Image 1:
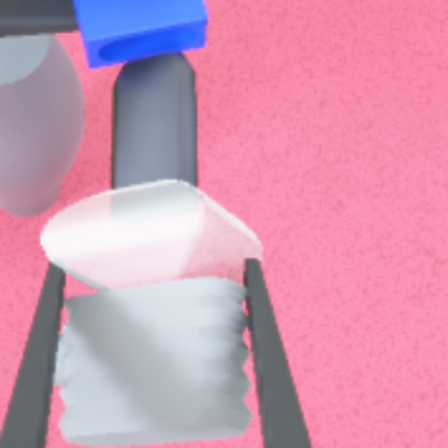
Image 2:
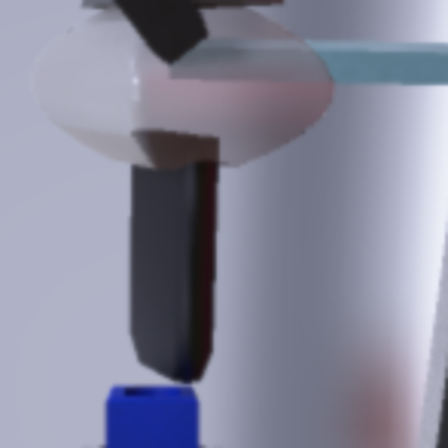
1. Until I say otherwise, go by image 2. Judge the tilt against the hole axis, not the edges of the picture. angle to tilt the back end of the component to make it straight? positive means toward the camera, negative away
-12°
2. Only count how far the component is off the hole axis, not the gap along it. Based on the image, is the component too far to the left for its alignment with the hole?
No
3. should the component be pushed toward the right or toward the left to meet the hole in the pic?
toward the left
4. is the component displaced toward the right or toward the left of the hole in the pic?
toward the right
